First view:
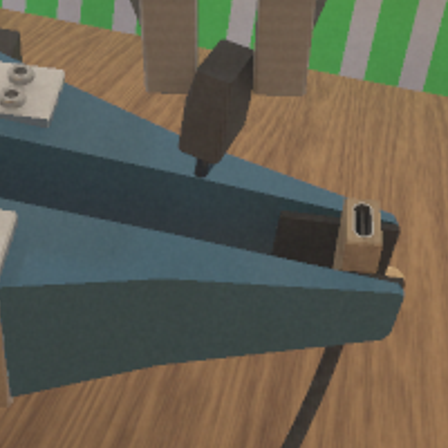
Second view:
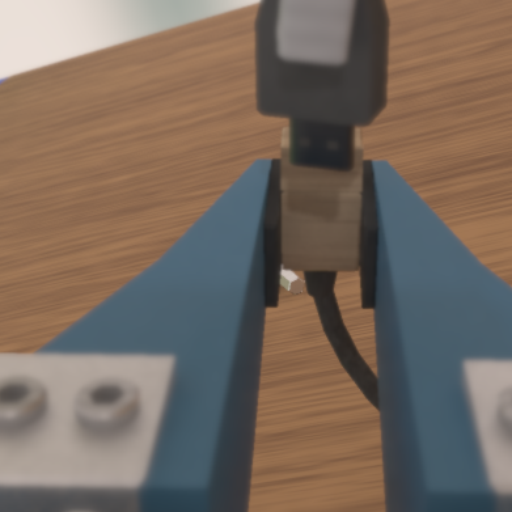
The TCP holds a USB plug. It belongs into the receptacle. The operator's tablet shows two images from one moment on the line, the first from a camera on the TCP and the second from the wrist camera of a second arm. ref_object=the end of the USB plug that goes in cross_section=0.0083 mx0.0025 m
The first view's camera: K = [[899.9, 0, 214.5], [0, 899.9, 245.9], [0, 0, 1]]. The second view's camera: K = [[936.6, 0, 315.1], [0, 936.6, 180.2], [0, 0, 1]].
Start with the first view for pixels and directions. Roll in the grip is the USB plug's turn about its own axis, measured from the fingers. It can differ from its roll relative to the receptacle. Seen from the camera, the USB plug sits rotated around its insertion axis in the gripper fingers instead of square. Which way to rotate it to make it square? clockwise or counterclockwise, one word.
counterclockwise
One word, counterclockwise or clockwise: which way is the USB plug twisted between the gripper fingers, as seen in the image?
clockwise
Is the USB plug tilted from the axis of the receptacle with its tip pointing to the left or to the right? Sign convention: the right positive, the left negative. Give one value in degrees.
-7
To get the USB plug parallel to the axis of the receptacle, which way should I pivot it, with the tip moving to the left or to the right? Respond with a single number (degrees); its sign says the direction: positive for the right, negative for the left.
+7
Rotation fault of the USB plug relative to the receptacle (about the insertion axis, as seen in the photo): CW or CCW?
CW
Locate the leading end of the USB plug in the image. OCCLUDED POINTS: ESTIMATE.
(206, 165)
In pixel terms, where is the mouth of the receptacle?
(363, 220)
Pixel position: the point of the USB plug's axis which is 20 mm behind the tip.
(222, 79)
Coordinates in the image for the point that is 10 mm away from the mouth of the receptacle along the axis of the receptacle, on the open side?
(370, 182)
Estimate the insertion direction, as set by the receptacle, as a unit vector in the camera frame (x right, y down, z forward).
[-0.02, 0.69, 0.72]
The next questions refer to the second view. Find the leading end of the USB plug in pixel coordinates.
(321, 165)
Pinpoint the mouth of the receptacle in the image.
(322, 136)
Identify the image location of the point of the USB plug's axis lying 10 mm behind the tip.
(322, 87)
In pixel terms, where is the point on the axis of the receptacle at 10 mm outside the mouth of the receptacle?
(323, 77)
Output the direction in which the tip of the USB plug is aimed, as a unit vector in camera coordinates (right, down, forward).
[-0.01, 0.93, 0.37]
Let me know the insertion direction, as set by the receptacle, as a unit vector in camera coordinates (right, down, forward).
[-0.01, 0.87, 0.49]
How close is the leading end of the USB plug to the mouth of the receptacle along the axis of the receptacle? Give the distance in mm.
11.4 mm
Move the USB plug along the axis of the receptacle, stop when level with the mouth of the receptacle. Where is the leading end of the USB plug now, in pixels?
(320, 243)
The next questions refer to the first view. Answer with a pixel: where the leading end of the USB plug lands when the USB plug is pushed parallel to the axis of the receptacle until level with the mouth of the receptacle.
(206, 209)
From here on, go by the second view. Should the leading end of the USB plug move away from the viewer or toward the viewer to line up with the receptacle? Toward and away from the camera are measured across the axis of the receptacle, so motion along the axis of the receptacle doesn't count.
away
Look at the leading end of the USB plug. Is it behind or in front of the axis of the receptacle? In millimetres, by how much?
in front, 31.0 mm
